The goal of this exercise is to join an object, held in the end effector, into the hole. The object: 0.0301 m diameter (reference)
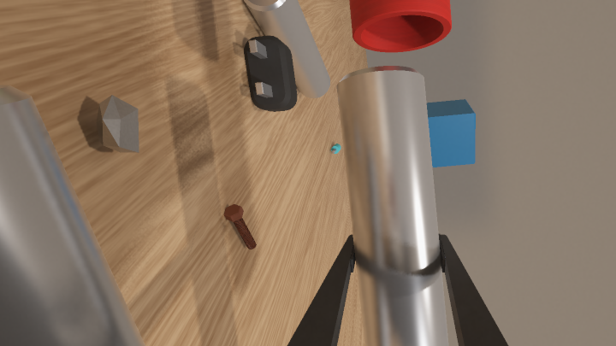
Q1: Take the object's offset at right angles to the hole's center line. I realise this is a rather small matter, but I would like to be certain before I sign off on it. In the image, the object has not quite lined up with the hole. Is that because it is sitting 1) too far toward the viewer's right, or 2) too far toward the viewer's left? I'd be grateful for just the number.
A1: 2

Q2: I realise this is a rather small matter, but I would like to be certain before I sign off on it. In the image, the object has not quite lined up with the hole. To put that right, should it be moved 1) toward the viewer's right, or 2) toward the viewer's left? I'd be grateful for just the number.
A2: 1

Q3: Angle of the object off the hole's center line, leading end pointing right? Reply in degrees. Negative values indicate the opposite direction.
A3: -0.6

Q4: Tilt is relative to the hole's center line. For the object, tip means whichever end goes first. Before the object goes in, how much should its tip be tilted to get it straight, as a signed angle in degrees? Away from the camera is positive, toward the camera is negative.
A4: +1.9°

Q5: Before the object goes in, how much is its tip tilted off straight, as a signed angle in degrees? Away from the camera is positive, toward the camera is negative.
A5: -1.9°

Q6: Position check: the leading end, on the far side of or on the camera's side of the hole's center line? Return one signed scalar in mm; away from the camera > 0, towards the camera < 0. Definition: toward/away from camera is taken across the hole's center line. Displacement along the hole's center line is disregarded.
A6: -11

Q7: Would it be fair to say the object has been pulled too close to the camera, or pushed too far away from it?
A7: pulled

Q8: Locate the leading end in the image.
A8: [380, 77]

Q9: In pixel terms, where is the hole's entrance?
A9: [402, 34]

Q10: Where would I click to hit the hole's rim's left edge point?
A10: [361, 38]

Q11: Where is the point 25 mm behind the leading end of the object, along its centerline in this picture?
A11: [387, 151]

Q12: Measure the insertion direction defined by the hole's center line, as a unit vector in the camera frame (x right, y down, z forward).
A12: [-0.09, -0.99, -0.05]

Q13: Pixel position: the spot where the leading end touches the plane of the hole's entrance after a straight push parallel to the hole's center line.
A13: [375, 23]

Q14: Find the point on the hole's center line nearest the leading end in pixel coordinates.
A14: [406, 84]

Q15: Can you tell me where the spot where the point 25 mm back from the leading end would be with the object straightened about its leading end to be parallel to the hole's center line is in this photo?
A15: [386, 150]
